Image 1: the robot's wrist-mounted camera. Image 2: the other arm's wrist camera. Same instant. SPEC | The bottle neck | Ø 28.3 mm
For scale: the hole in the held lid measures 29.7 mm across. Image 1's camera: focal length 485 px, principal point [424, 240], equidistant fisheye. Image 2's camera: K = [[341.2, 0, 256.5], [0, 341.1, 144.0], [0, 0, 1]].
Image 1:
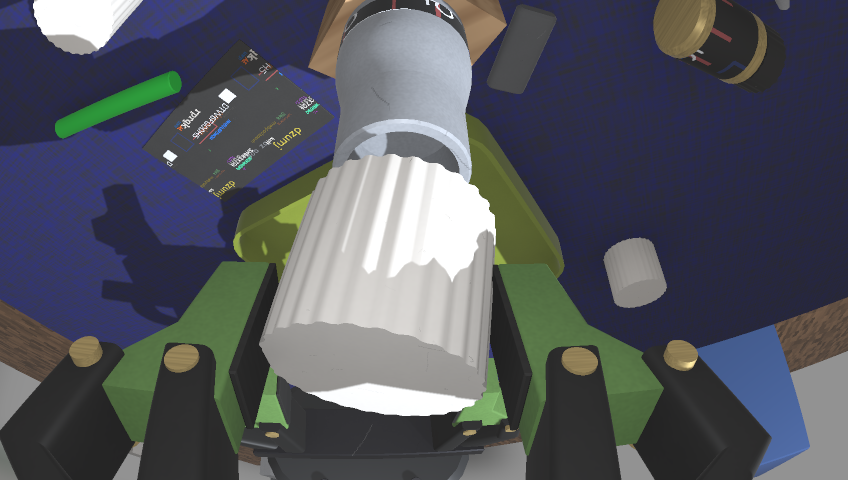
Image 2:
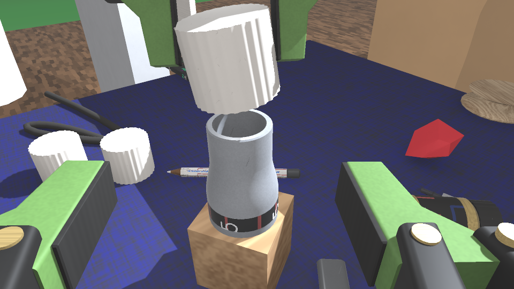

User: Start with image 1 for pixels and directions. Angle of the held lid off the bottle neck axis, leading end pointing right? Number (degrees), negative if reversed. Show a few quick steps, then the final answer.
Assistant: Leading end at [401, 225]
30 mm back along its center line: [370, 377]
If it were straight, that would be at [400, 381]
The difference has a component of 29.9 px left
At about 6.65 px/mm, that's 29.9 / 6.65 = 4.5 mm
Its back end leans asin(4.5 / 30) = 9° that way, so its leading end points right
Final answer: 9
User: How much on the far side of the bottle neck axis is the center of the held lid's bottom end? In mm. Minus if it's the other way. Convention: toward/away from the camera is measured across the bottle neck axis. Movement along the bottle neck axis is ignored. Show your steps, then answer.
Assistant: Image 1: leading end at [401, 225], bottle neck at [402, 174]
Image 2: leading end at [237, 93], bottle neck at [239, 122]
Let g be the gap along the axis, d the offset away from image 1's camera, and s the offset to the right in image 1
s ≈ 0.0 mm
In image 1 it looks 9.2 mm out along the axis: 0.72 g + 0.7 d = 9.2
In image 2 it looks 12.0 mm out along the axis: 0.87 g - 0.5 d + 0.04 s = 12.0
Solving: g = 13.4 mm, d = -0.7 mm
Final answer: -0.7
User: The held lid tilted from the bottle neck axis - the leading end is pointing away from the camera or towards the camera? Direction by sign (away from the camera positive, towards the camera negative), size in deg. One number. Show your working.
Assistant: If it were straight, the held lid would be seen about 52° from end-on
It's seen about 51° from end-on
Its back end leans 52 - 51 = 1° towards the camera, so its leading end points away from the camera
Final answer: 1
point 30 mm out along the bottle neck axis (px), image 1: [400, 306]
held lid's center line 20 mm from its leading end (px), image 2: [227, 44]
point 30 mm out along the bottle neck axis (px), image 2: [236, 53]
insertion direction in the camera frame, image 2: [0.01, 0.83, 0.56]
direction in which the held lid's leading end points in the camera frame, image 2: [0.16, 0.82, 0.54]
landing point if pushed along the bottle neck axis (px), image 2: [239, 122]
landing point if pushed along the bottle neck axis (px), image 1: [401, 172]
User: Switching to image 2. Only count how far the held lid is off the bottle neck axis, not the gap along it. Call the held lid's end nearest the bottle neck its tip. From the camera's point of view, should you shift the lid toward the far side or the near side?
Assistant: The near side
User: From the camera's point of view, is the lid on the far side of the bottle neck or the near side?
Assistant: The far side
